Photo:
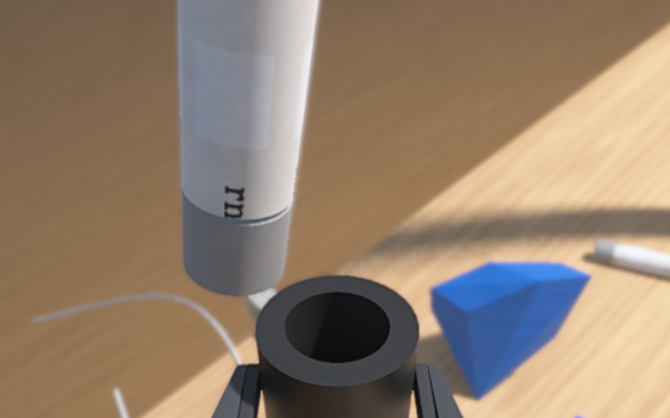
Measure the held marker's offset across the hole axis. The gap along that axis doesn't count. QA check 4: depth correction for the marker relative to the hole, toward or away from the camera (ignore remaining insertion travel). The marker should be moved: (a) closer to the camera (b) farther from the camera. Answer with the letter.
b
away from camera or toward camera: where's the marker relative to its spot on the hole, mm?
toward camera, 2.0 mm
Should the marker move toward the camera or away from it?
away
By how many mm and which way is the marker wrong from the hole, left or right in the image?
16.3 mm left
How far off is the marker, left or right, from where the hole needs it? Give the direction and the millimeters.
16.3 mm left
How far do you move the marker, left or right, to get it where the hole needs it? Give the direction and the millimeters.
16.3 mm right
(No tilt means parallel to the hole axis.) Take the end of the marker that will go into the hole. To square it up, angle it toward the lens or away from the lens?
Toward the lens
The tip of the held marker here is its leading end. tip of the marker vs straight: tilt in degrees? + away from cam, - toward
+2°
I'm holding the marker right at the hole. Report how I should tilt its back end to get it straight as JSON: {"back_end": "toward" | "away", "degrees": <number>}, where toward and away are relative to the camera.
{"back_end": "away", "degrees": 2}
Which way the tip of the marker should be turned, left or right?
It should be turned to the right.
